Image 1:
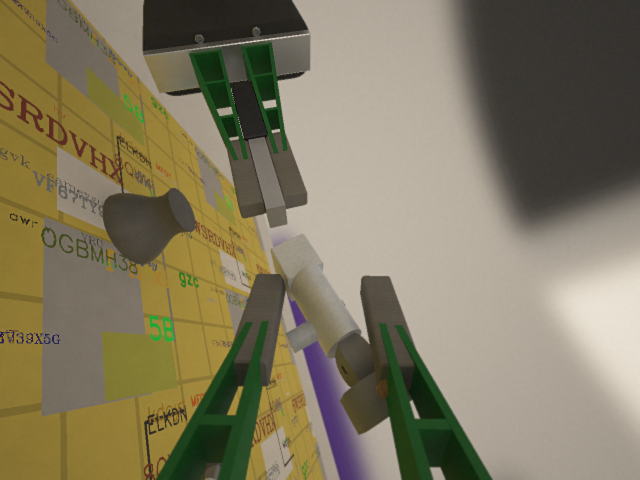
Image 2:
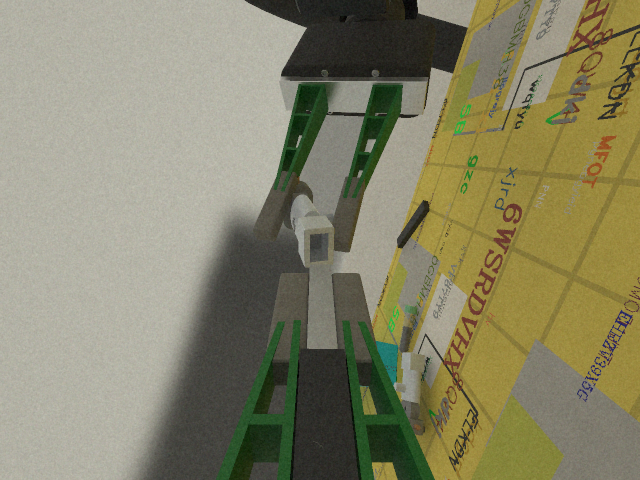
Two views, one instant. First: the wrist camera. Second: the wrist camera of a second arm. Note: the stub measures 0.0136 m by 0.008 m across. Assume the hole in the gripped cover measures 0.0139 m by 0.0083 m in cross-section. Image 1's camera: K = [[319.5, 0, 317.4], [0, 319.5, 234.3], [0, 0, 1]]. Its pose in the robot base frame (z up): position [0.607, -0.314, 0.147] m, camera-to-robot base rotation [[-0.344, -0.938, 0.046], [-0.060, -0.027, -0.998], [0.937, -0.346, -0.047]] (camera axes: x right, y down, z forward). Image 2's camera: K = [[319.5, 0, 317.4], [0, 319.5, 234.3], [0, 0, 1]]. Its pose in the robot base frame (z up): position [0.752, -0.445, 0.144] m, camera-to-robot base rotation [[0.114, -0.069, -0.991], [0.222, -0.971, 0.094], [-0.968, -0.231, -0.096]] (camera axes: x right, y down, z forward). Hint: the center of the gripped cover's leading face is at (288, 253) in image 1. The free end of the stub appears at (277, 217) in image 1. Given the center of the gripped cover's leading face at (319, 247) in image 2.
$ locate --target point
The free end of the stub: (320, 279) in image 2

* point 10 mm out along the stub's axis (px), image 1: (282, 235)

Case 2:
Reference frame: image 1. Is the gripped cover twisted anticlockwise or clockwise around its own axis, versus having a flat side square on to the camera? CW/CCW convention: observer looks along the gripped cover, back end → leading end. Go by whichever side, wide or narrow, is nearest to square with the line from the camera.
clockwise
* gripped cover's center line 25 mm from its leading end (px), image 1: (321, 307)
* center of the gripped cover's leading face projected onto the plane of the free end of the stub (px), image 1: (277, 212)
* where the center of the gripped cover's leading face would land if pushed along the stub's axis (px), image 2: (319, 272)
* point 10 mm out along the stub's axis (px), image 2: (319, 266)
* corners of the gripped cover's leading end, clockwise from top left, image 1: (269, 248), (303, 232), (305, 258), (275, 273)

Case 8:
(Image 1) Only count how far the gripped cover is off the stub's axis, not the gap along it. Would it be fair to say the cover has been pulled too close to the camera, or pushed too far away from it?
pulled

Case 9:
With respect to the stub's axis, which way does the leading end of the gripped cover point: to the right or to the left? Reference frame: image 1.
left

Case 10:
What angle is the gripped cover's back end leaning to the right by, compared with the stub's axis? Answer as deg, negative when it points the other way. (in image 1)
13.5
